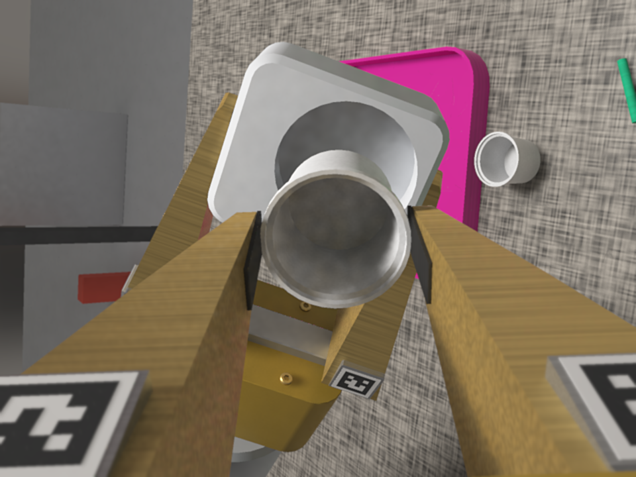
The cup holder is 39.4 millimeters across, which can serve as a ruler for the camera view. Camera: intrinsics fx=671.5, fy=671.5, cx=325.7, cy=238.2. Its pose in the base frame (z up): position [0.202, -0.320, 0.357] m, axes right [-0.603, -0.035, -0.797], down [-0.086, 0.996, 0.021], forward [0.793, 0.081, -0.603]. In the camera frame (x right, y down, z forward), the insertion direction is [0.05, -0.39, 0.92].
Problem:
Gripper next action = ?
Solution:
It's lined up and straight, so push it straight in.
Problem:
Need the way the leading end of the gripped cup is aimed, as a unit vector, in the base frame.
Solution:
[0.73, -0.32, -0.60]
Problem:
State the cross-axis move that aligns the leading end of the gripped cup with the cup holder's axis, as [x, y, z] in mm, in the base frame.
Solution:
[-1.5, -2.8, -0.4]
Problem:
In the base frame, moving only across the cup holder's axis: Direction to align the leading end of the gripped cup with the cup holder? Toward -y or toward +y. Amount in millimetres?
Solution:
-y, 2.8 mm
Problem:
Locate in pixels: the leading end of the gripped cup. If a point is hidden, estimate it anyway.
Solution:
(338, 202)
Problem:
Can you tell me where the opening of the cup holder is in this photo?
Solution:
(345, 172)
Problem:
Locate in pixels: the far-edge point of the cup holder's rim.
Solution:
(340, 238)
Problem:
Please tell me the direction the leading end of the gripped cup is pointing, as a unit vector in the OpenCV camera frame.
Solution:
[0.05, -0.39, 0.92]
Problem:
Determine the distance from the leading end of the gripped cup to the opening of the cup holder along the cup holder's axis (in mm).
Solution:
15.7 mm
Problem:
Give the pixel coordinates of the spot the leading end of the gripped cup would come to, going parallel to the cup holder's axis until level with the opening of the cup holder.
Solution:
(340, 182)
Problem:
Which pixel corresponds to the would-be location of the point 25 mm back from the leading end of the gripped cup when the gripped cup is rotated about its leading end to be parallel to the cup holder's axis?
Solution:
(335, 240)
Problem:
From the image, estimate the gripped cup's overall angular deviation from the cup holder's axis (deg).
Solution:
0°
